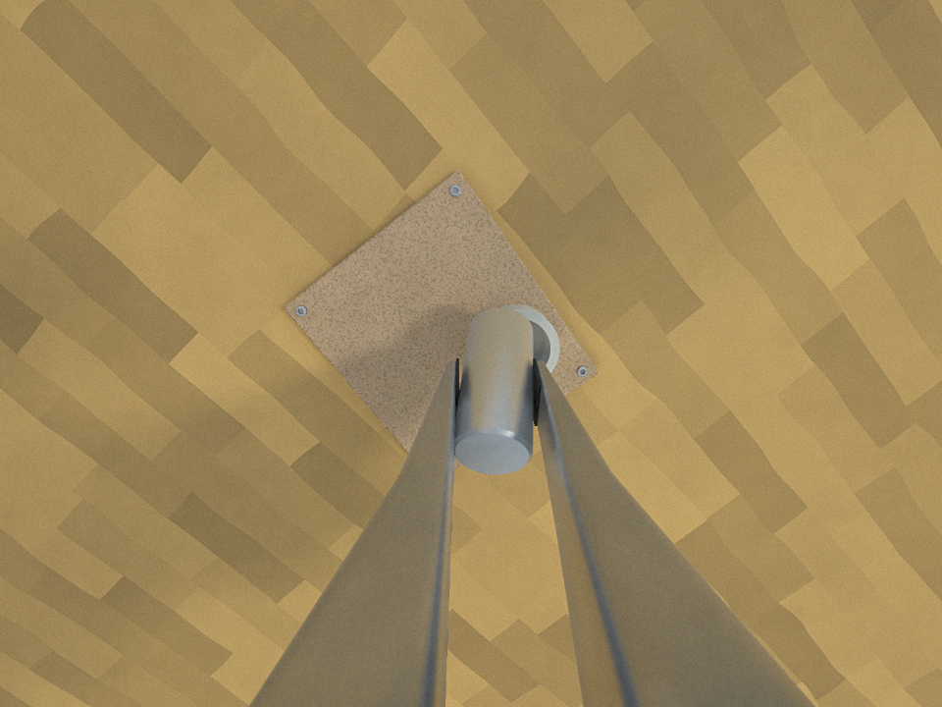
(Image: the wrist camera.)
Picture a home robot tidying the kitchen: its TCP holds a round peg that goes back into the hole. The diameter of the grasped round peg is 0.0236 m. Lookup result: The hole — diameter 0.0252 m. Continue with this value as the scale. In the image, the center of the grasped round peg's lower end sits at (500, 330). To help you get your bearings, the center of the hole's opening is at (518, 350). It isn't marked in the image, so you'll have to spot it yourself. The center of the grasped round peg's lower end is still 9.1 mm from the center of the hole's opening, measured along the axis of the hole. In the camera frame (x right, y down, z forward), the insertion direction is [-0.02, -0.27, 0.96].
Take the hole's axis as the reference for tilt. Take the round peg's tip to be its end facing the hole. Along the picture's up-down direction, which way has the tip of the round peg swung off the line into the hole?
Upward
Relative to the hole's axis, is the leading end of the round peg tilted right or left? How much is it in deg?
6° right
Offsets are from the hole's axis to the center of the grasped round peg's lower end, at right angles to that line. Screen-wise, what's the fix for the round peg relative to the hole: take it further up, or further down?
Take it further down on the screen.
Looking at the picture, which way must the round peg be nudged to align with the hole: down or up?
Down
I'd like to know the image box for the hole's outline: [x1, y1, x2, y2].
[486, 318, 550, 380]
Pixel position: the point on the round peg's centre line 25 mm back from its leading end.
(497, 381)
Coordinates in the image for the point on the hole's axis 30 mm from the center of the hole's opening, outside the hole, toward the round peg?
(529, 374)
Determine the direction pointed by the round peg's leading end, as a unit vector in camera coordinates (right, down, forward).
[0.09, -0.71, 0.70]
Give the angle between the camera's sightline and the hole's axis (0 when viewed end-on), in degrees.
17
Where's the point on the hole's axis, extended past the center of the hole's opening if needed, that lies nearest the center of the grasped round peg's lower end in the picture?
(521, 356)
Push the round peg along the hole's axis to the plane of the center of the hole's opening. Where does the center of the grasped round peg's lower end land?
(498, 325)
